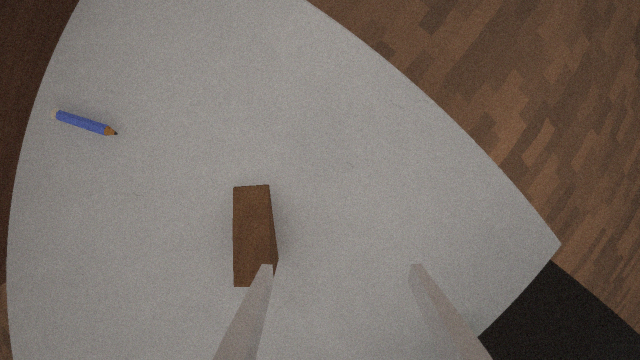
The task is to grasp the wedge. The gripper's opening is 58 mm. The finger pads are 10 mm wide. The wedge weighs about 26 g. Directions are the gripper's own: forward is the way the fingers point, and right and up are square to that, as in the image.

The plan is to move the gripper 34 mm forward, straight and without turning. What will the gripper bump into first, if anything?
Nothing
